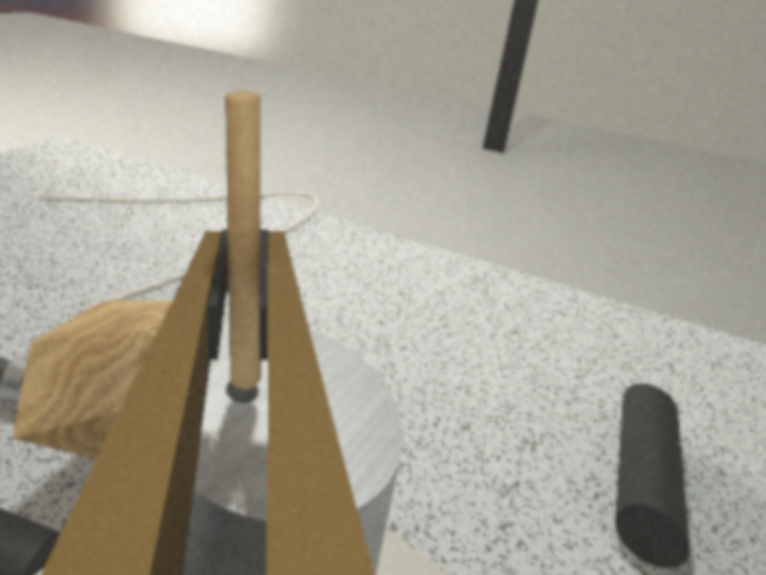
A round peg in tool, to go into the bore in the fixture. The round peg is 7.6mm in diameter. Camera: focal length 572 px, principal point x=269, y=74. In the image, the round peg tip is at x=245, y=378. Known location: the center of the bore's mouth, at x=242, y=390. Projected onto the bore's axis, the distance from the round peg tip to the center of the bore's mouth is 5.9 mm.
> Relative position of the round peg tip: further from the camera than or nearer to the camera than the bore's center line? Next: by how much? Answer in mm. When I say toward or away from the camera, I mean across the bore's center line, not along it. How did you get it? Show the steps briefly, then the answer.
Leading end at x=245, y=378, bore at x=242, y=390
Gap along the axis ≈ 5.9 mm
Pushed straight in, it lands at x=242, y=400
Its miss has a component of 10.3 px nearer to the camera
Scale that way ≈ 3.12 px/mm
Offset = 10.3 / 3.12 = 3.3 mm
Final answer: nearer, 3.3 mm
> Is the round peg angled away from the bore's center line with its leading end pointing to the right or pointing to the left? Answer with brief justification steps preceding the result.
Leading end at x=245, y=378
50 mm back along its center line: x=243, y=178
If it were straight, that would be at x=273, y=180
The difference has a component of 29.9 px to the left
At about 4.59 px/mm, that's 29.9 / 4.59 = 6.5 mm
Its rear end leans asin(6.5 / 50) = 7° that way, so its leading end points to the right
Final answer: right
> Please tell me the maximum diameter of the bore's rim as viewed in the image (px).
35 px
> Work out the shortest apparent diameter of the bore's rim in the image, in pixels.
25 px
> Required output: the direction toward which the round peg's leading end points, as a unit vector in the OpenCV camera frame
[0.00, 0.98, 0.20]
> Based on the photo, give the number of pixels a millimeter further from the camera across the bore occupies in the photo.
3.0
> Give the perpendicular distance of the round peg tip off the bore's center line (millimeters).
3.3 mm
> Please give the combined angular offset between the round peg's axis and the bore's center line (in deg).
7 degrees
